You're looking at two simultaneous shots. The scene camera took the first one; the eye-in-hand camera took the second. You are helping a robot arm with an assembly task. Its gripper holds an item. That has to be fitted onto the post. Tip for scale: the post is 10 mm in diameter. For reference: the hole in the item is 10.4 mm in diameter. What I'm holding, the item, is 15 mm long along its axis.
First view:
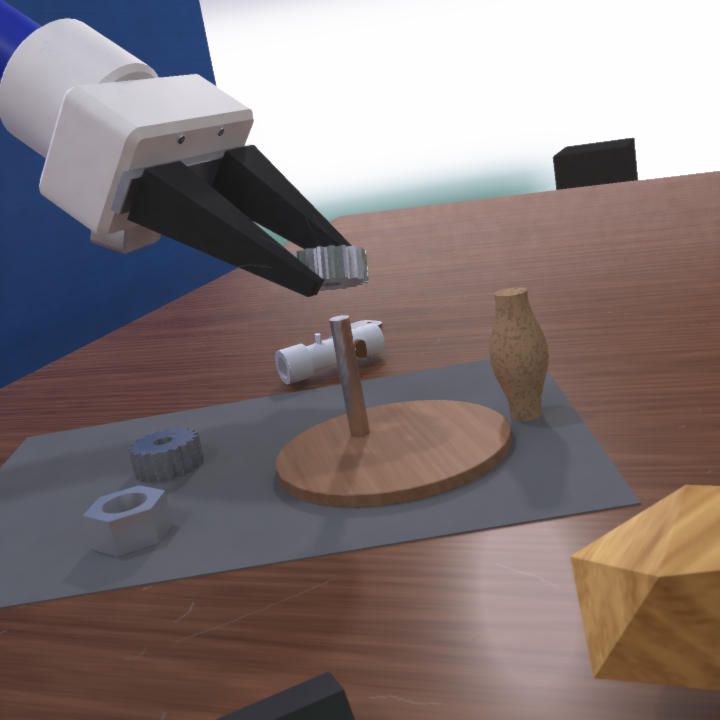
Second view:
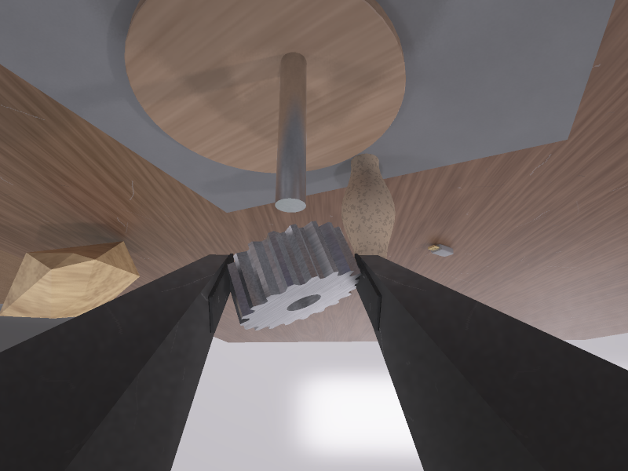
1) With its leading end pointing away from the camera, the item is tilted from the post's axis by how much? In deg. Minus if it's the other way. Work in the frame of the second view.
6
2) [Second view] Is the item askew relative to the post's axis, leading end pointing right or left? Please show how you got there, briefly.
Leading end at x=286, y=256
10 mm back along its center line: x=297, y=286
If it were straight, that would be at x=285, y=288
The difference has a component of 12.1 px right
At about 3.44 px/mm, that's 12.1 / 3.44 = 3.5 mm
Its tail end leans asin(3.5 / 10) = 20° that way, so its leading end points left
=> left
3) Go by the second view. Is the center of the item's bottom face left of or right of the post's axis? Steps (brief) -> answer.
Leading end at x=286, y=256, post at x=290, y=205
Gap along the axis ≈ 17.5 mm
Pushed straight on, it lands at x=287, y=204
Its miss has a component of 3.0 px left
Scale that way ≈ 3.12 px/mm
Offset = 3.0 / 3.12 = 1.0 mm
=> left
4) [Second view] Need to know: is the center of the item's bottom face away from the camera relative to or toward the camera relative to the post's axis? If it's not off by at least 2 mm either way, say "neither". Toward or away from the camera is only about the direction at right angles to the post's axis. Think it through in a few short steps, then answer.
The second view: leading end at x=286, y=256, post at x=290, y=205
The first view: leading end at x=330, y=284, post at x=339, y=318
Let g be the gap along the axis, d the offset away from the second view's camera, and s the offset to the right in the second view
s ≈ -1.0 mm
In the second view it looks 15.3 mm out along the axis: 0.89 g + 0.45 d = 15.3
In the first view it looks -1.1 mm across the axis (right is positive): 0.86 d + 0.51 s = -1.1
Solving: g = 17.5 mm, d = -0.7 mm
=> neither
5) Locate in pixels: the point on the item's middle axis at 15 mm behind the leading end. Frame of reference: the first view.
x=328, y=254
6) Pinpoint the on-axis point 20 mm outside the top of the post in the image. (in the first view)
x=332, y=278
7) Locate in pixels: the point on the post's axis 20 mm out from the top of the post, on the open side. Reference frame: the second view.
x=289, y=265
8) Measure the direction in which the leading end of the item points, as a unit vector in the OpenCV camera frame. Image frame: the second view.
[-0.36, -0.83, 0.42]
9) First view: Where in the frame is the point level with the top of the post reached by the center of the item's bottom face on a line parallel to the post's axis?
x=337, y=318
